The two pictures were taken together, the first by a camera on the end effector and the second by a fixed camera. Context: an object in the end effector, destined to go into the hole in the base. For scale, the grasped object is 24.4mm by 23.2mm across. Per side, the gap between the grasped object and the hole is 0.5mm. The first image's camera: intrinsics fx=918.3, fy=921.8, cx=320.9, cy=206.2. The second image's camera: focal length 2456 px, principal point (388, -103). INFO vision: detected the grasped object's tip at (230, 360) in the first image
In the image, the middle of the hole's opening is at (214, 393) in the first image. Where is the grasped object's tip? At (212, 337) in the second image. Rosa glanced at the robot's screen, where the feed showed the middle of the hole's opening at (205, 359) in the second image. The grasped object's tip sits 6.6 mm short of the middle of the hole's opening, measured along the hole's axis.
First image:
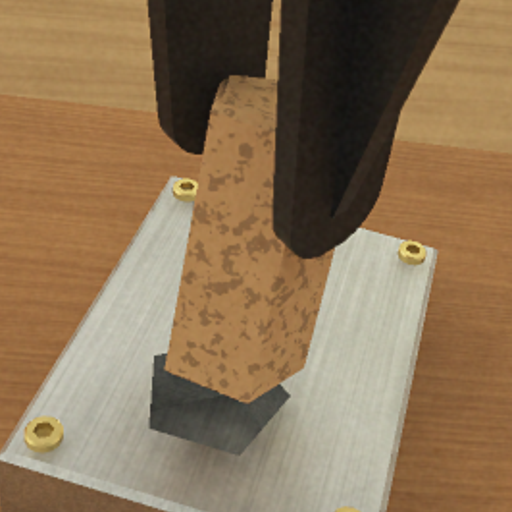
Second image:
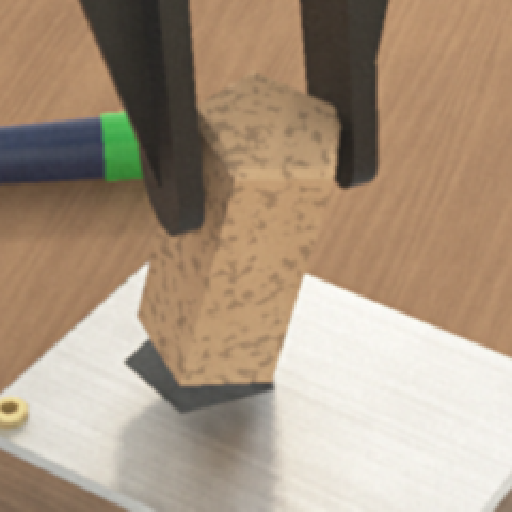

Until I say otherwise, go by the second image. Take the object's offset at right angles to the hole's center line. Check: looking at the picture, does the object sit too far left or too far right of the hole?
Too far right
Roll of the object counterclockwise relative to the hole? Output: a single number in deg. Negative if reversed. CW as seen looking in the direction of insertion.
-8
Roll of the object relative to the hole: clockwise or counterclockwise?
clockwise
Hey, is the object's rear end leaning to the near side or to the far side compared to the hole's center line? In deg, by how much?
8° to the near side
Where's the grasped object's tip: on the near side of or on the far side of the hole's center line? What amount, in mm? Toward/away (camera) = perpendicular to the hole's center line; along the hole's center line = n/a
2.5 mm to the near side
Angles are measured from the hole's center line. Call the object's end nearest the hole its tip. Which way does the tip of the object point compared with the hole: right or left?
Left
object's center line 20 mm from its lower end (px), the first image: (251, 260)
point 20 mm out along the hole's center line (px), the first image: (225, 313)
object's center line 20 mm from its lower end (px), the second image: (236, 252)
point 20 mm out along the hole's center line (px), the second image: (204, 262)
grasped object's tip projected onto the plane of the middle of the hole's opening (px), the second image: (213, 369)
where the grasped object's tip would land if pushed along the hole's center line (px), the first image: (226, 384)
